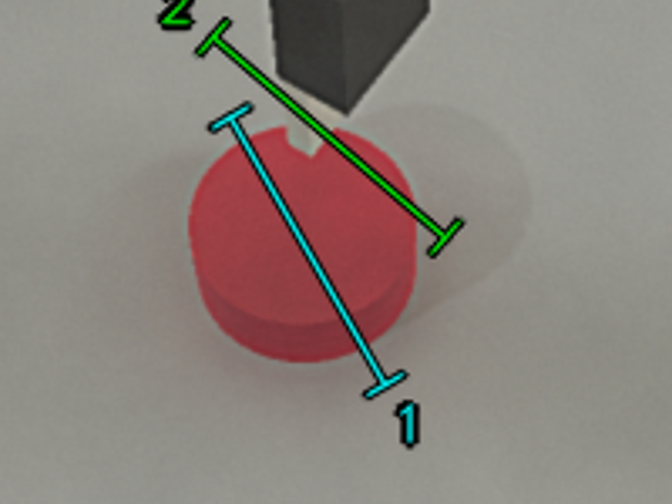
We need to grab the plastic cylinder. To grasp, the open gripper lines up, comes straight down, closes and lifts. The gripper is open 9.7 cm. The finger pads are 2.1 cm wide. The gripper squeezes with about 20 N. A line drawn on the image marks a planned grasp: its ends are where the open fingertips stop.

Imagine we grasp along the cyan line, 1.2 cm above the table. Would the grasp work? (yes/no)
yes
